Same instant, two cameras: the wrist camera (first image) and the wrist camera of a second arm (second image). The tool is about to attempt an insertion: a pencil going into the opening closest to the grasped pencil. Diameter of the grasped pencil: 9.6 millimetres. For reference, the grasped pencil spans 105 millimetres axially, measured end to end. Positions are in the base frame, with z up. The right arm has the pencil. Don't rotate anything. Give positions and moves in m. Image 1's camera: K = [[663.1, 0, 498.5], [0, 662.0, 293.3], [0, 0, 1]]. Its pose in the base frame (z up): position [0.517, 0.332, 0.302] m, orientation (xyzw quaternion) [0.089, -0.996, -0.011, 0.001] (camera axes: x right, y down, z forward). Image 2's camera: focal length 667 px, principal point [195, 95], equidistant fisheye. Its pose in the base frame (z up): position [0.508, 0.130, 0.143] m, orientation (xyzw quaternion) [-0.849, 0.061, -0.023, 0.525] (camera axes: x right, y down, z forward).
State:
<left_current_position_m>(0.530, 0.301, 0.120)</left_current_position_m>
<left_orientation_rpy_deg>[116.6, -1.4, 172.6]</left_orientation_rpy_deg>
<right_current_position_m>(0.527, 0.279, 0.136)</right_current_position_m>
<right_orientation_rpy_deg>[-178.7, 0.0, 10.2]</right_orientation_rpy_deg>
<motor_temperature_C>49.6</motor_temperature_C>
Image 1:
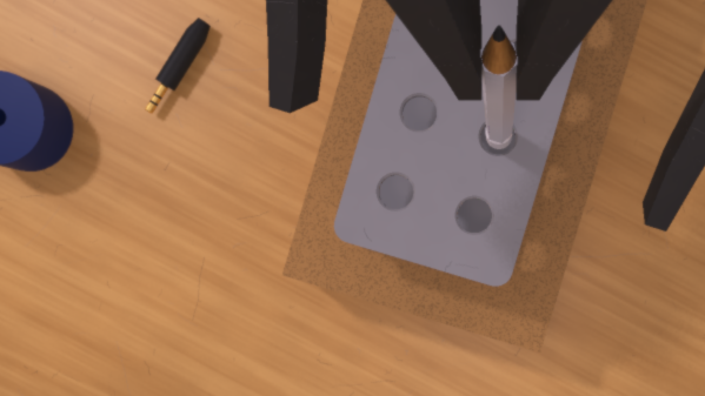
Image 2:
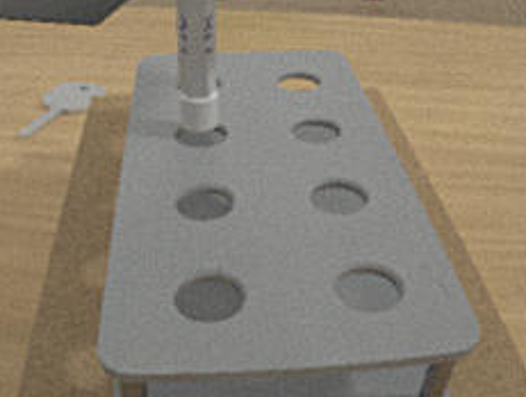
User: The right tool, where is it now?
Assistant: (0.527, 0.279, 0.136)
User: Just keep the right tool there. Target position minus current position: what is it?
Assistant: (0.000, 0.000, 0.000)
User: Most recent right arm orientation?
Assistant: [-178.7, 0.0, 10.2]
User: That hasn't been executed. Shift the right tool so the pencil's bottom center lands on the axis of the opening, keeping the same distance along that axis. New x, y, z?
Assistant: (0.527, 0.279, 0.136)
